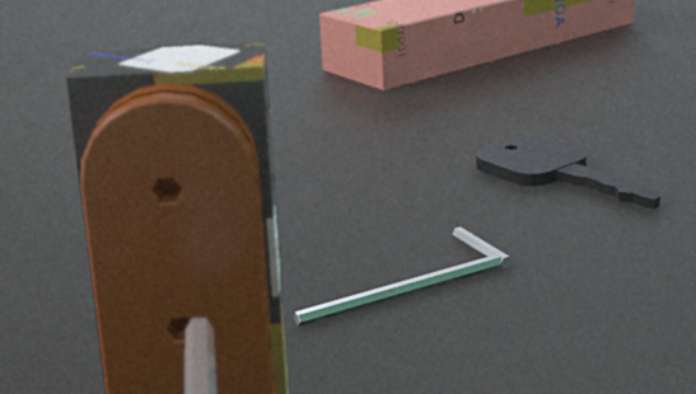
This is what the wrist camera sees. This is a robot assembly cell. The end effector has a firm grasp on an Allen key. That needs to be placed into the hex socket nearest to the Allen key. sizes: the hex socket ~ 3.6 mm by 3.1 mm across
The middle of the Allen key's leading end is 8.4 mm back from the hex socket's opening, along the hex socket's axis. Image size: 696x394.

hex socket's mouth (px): (181, 330)
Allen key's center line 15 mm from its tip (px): (200, 379)
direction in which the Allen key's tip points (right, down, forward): [-0.09, -0.15, 0.98]
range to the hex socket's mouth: 15.2 cm
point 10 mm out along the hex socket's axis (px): (172, 371)
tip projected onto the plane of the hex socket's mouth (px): (205, 296)
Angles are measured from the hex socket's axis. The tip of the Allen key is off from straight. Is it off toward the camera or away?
away
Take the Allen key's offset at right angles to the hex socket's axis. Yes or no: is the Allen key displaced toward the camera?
Yes
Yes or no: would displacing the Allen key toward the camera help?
No
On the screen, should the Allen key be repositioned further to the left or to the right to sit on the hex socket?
It should be repositioned further to the left.
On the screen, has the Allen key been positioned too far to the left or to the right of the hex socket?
It has been positioned too far to the right.
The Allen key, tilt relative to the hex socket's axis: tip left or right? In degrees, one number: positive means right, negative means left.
-4
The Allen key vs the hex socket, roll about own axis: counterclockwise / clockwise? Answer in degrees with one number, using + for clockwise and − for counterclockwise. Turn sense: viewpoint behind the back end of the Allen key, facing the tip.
3
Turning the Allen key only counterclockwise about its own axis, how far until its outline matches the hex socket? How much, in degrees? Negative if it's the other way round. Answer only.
3
